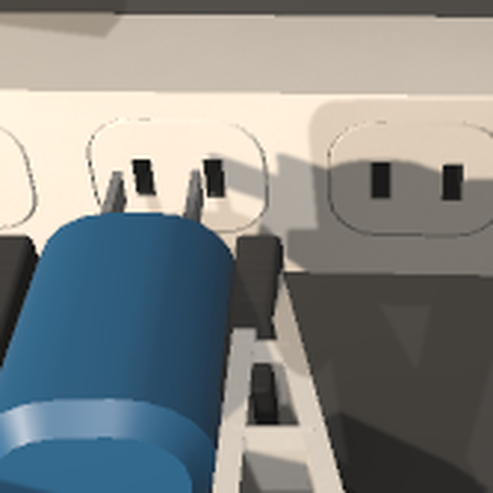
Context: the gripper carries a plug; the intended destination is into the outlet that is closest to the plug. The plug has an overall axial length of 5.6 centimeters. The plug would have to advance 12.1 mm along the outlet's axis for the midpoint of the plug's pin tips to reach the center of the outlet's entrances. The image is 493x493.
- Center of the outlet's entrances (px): (179, 178)
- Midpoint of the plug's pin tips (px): (159, 184)
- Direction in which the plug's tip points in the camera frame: [-0.03, -0.56, 0.83]
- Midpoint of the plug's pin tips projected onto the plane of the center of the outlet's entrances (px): (173, 142)
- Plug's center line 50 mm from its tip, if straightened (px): (74, 437)
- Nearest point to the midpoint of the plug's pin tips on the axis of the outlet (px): (165, 221)
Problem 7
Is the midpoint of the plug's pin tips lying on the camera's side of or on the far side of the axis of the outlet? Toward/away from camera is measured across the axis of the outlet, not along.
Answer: Camera's side
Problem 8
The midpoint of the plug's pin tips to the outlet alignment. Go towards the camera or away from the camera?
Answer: Away
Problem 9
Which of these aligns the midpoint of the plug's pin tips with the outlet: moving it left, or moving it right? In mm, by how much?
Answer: Right, 2.9 mm
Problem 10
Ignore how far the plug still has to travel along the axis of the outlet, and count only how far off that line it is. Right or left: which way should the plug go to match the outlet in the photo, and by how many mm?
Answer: Right, 2.9 mm
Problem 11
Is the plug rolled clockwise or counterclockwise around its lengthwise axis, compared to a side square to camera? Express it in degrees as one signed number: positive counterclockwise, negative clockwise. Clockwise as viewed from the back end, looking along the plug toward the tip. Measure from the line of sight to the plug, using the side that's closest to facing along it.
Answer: 16
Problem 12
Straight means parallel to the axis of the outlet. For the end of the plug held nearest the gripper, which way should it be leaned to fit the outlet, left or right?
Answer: left
